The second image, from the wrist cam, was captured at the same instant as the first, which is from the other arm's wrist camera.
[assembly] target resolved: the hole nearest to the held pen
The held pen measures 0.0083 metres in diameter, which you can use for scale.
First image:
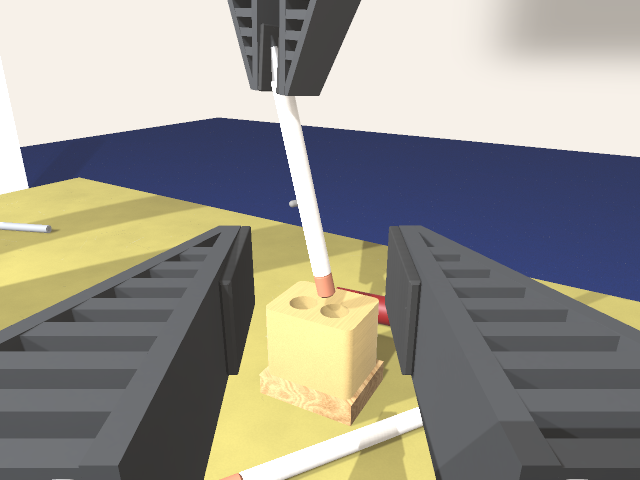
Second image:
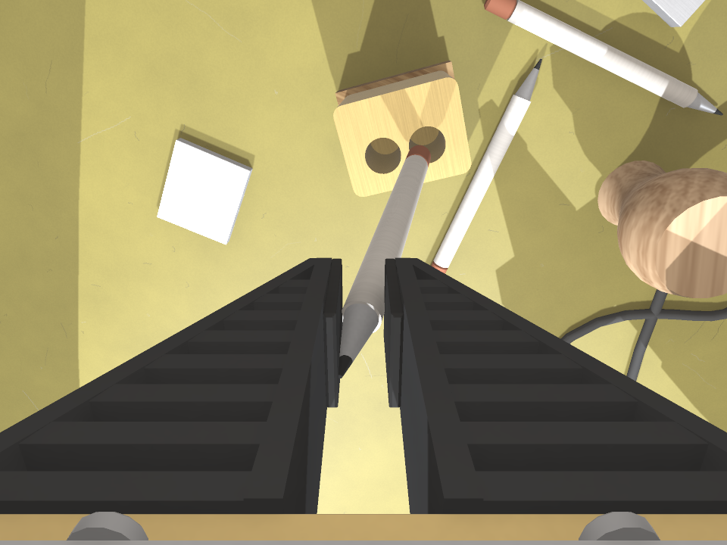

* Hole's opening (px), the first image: [334, 310]
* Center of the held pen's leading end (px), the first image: [327, 294]
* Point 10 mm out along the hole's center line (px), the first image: [334, 291]
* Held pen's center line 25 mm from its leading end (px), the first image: [316, 244]
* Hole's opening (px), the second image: [427, 145]
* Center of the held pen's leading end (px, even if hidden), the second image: [419, 155]
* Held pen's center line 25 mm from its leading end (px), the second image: [409, 182]
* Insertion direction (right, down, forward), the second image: [0.07, -0.43, 0.90]
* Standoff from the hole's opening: 0.0081 m
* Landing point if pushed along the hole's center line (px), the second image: [418, 150]
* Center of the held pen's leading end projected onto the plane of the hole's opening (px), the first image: [326, 310]
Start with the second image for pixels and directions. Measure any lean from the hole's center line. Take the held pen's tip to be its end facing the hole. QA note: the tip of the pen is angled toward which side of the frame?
Right
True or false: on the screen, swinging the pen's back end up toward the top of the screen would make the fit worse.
False
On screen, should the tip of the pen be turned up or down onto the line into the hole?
down
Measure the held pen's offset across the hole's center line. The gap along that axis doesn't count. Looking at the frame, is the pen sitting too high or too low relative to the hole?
Too low
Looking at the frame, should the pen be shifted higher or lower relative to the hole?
Higher
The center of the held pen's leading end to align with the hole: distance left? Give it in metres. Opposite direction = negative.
-0.0030
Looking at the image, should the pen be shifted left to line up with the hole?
No
